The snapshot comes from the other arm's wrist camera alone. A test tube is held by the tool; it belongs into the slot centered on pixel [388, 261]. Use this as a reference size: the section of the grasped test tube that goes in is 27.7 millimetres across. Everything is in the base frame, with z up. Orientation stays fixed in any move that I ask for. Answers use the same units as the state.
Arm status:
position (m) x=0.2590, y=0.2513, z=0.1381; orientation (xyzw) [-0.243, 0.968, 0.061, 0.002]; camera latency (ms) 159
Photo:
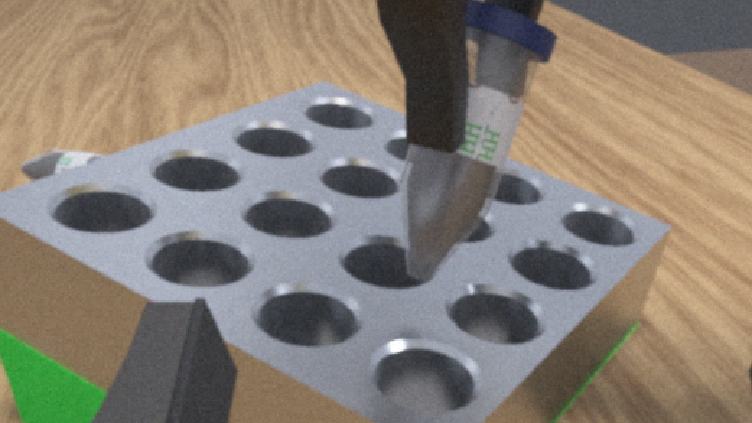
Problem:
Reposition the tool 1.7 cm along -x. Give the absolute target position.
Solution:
x=0.2420, y=0.2513, z=0.1381
